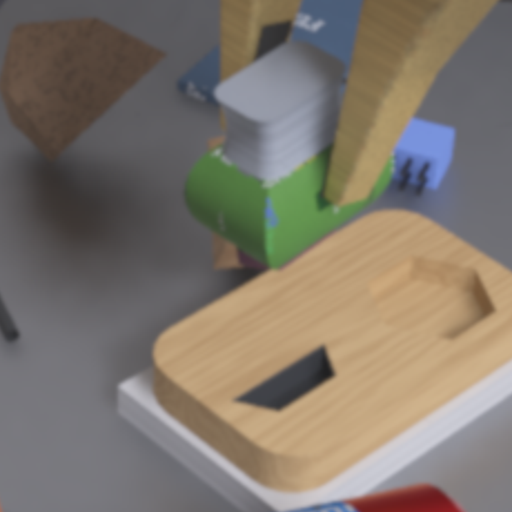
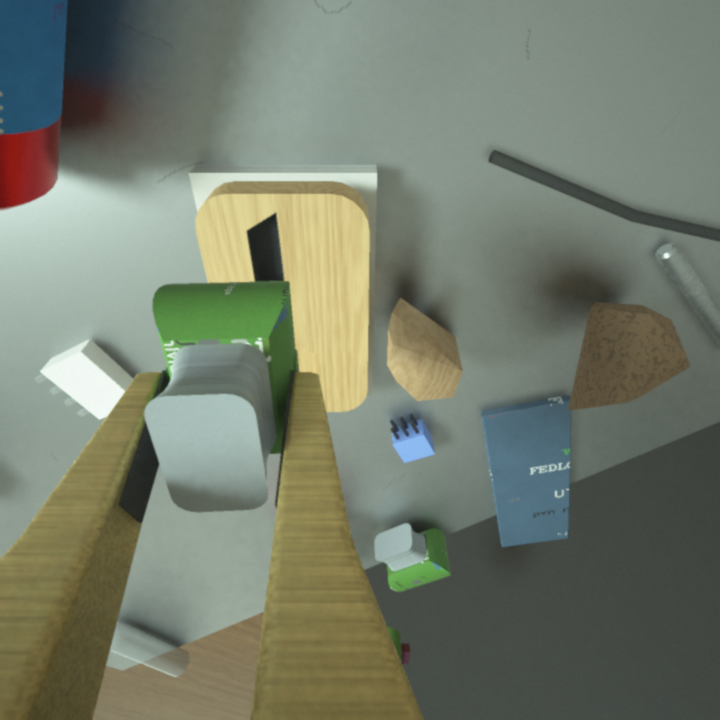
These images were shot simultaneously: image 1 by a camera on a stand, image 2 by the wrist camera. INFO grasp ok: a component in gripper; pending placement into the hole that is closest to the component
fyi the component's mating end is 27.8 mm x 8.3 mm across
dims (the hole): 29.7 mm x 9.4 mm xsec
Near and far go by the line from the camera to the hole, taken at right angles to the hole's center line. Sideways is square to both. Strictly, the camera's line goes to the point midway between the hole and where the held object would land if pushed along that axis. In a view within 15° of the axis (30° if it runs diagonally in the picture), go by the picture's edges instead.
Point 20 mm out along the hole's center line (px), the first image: [298, 318]
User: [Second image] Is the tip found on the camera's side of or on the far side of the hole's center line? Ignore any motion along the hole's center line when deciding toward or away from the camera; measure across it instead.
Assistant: Camera's side
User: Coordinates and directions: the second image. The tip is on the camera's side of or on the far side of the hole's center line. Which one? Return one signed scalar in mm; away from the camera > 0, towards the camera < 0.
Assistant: -1
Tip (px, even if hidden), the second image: [250, 330]
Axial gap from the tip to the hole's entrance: 41 mm
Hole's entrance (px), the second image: [266, 258]
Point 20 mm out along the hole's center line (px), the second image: [255, 289]
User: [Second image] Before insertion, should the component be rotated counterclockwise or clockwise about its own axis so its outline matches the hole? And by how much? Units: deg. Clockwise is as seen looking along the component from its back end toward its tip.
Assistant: 0°
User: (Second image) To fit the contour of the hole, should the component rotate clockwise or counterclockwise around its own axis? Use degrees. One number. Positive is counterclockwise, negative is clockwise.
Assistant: 0
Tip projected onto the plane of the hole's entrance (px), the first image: [285, 377]
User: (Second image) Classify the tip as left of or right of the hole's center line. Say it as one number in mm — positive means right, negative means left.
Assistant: +2
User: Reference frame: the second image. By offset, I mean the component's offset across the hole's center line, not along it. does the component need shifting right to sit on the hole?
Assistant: no
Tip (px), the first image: [295, 244]
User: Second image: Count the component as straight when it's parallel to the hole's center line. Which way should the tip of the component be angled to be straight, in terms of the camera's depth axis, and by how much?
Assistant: Toward the camera, 8°
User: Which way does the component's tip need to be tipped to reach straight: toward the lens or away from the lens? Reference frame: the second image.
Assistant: Toward the lens, by 8°.
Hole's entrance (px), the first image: [293, 382]
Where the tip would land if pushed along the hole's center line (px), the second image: [273, 258]
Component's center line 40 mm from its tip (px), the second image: [218, 433]
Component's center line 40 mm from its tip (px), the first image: [282, 103]
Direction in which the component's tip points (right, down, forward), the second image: [-0.06, -0.53, 0.85]
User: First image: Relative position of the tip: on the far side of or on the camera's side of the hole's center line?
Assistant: Far side
